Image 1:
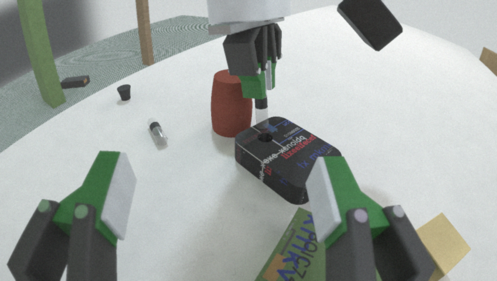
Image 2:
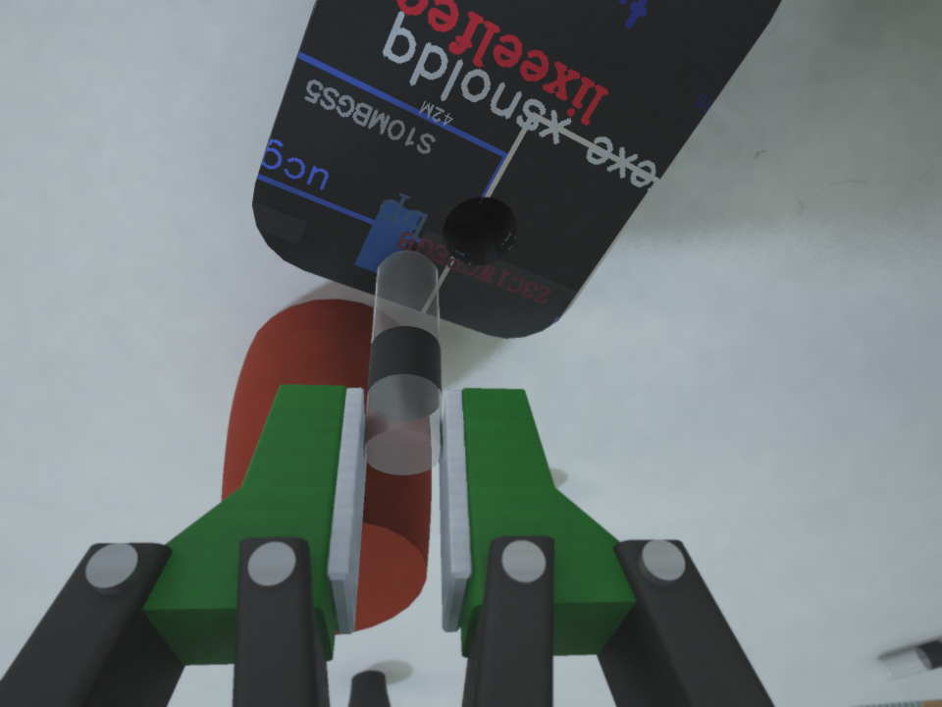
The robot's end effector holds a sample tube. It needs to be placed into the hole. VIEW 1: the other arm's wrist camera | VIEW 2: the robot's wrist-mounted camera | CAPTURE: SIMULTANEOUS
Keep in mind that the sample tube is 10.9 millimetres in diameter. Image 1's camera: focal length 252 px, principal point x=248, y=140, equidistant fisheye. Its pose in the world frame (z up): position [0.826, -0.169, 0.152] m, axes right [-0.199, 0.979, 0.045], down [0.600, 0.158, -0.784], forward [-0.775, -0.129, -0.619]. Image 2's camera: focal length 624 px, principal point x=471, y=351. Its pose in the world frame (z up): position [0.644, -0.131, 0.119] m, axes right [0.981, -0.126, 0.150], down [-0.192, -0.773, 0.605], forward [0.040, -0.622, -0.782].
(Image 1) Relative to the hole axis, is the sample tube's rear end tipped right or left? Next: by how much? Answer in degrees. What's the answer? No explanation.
left, 7.6°
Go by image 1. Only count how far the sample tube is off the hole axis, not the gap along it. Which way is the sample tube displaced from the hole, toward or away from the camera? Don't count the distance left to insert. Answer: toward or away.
away
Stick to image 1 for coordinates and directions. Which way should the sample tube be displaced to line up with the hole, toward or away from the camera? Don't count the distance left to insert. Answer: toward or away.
toward
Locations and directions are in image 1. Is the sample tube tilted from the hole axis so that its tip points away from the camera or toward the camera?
toward
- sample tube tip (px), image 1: x=262, y=126
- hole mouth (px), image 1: x=265, y=137
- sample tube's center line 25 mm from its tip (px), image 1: x=261, y=100
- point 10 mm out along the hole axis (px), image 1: x=266, y=128
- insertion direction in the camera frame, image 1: [-0.04, 0.78, 0.62]
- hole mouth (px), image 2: x=480, y=232
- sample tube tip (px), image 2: x=407, y=272
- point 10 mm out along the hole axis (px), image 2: x=490, y=260
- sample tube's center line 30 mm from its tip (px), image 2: x=404, y=404
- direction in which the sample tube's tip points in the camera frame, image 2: [-0.05, -0.73, 0.68]
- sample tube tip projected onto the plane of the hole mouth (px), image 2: x=407, y=269
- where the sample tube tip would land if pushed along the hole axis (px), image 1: x=262, y=127
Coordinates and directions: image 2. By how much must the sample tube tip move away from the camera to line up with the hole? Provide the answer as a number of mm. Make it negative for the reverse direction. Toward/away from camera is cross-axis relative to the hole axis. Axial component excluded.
-3.9
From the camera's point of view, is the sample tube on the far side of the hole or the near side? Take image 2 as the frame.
The far side
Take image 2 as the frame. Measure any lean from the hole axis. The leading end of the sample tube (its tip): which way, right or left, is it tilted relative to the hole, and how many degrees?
Right, 7.0°
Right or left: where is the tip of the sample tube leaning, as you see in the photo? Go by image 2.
right
